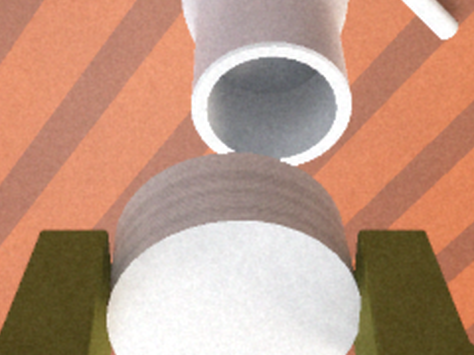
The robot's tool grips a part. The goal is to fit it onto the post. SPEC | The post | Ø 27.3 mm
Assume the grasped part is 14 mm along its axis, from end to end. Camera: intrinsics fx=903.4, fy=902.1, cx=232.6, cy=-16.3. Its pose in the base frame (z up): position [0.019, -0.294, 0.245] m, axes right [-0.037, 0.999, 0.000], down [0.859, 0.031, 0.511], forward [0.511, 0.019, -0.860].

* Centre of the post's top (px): [271, 110]
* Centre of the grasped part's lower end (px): [229, 244]
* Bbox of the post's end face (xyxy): [194, 46, 348, 168]
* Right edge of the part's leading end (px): [343, 237]
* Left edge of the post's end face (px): [194, 112]
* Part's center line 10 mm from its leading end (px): [233, 298]
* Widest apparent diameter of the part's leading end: 229 px
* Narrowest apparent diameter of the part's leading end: 176 px
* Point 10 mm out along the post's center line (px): [273, 149]
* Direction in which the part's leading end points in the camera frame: [-0.05, -0.44, 0.90]
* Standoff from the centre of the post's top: 30.8 mm
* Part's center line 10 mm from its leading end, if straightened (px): [229, 302]
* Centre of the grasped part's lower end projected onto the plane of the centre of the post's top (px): [230, 106]
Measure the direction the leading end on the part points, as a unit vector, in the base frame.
[0.08, -0.05, -1.00]
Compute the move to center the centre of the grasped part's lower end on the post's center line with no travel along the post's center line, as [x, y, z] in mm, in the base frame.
[0.4, 7.0, 0.0]
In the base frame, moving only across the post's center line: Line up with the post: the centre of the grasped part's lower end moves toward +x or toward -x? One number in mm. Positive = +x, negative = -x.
+0.4
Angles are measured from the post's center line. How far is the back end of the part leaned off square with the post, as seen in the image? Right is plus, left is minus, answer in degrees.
3°
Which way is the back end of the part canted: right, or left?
It's canted right.
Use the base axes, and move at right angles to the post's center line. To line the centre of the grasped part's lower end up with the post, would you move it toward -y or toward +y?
+y
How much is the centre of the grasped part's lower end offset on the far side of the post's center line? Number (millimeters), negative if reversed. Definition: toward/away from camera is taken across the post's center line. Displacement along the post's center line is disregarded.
-0.9
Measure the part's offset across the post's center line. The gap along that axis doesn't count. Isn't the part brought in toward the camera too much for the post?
Yes
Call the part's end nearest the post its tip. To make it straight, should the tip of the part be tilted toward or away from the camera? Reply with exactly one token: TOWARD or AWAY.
TOWARD
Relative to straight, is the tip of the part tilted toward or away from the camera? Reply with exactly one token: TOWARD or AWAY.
AWAY
